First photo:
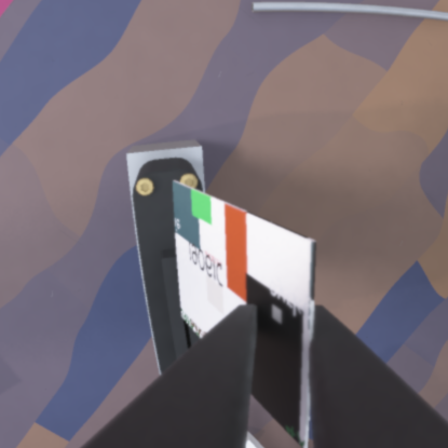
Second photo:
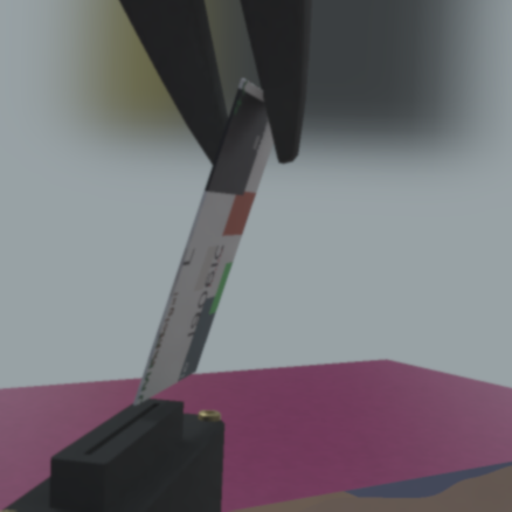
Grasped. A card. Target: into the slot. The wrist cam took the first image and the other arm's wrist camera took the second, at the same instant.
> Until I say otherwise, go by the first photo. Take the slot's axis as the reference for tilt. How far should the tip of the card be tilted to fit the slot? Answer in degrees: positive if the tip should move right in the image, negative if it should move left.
+16.6°
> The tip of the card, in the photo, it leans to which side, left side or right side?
left
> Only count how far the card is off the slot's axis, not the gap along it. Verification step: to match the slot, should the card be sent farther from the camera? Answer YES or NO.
YES
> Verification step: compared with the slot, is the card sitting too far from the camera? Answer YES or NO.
NO
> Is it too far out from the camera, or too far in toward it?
Too far in toward the camera, 35.8 mm.
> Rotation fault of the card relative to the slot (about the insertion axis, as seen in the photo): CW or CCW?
CW
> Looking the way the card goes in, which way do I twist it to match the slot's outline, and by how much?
Counterclockwise, 2.6°
